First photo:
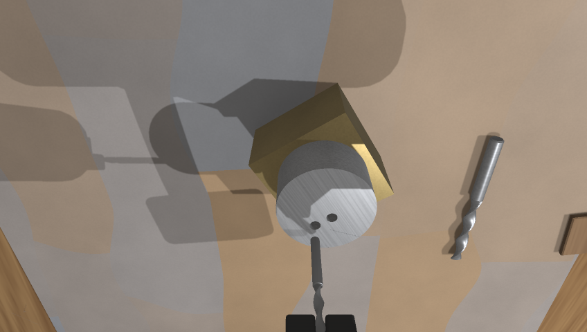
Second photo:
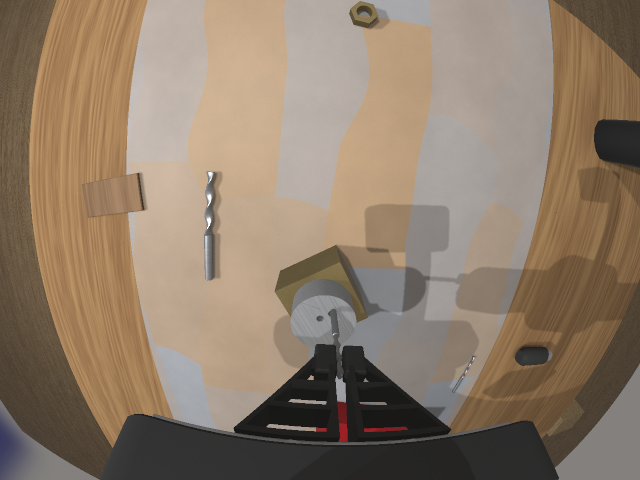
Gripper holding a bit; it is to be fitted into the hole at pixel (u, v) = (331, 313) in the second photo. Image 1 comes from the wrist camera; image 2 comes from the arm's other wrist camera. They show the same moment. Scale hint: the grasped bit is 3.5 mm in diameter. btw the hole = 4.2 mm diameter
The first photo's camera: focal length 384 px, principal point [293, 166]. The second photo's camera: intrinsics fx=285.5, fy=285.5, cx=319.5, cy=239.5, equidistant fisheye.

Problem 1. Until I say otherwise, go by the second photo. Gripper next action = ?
Move the bit 0.9 mm to the left and 3.7 mm further from the camera. Then guide it straight in.
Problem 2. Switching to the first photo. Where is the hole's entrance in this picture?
[315, 225]
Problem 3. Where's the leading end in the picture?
[314, 239]
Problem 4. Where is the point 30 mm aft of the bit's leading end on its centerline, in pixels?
[319, 306]
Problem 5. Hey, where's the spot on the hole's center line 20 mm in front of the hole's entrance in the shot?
[317, 265]
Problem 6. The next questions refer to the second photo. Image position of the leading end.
[333, 311]
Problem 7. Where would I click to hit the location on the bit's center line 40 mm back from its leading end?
[338, 360]
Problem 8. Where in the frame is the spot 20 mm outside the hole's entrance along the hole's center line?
[334, 335]
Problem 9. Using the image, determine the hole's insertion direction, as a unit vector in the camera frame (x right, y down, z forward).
[-0.02, -0.31, 0.95]
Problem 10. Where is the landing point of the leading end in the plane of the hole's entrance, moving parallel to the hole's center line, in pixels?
[332, 307]
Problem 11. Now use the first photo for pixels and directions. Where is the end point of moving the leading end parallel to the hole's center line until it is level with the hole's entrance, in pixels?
[314, 233]
